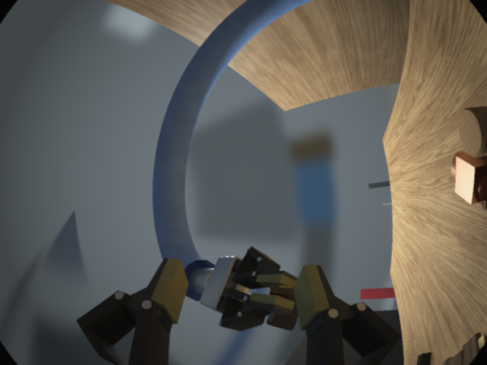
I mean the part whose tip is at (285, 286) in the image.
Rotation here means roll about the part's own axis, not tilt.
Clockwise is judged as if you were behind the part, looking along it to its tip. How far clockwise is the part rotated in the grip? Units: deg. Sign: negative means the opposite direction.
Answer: 7.0

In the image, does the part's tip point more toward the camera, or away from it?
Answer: toward
